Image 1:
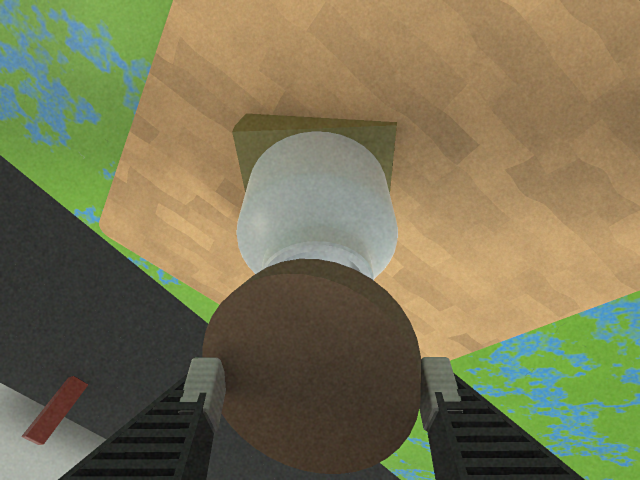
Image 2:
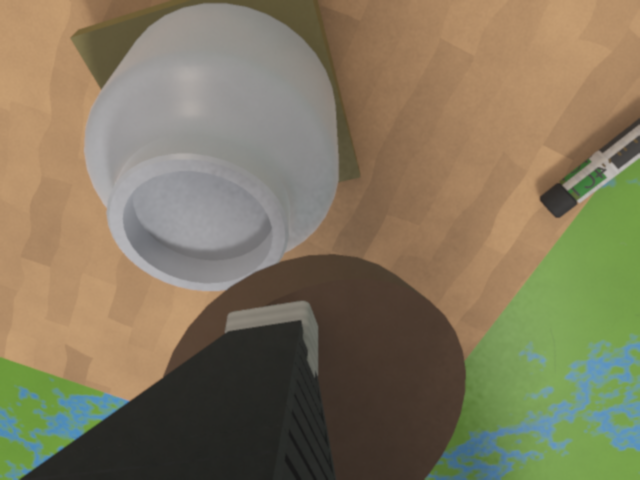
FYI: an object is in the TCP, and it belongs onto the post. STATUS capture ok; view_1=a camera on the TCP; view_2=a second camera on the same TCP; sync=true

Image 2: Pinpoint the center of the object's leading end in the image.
(308, 388)
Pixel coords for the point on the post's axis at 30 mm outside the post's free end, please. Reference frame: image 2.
(178, 310)
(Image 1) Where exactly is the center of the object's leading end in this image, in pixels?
(316, 354)
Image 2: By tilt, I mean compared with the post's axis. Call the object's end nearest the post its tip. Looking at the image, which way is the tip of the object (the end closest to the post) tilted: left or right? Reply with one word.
left
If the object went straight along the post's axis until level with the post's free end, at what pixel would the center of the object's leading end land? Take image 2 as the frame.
(310, 213)
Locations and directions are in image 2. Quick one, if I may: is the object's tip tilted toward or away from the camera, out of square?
Away
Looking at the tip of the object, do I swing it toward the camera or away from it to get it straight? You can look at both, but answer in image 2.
Toward
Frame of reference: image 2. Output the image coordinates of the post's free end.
(198, 232)
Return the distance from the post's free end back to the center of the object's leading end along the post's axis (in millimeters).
57 mm
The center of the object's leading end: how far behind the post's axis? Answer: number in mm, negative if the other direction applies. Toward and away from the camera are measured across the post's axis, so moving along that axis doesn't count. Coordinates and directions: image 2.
-14
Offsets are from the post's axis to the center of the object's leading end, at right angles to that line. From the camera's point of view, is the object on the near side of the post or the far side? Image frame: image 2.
The near side.
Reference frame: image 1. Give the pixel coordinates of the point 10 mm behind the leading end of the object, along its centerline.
(306, 375)
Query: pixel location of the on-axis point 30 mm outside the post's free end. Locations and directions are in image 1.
(316, 340)
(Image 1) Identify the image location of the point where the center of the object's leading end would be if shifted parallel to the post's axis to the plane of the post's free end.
(317, 229)
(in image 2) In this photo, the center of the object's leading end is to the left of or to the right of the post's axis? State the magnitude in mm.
Right, 31 mm
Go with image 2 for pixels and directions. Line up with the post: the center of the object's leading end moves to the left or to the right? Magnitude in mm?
Left, 31 mm
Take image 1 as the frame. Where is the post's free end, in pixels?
(317, 285)
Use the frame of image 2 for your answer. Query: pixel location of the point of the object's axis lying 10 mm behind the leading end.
(326, 419)
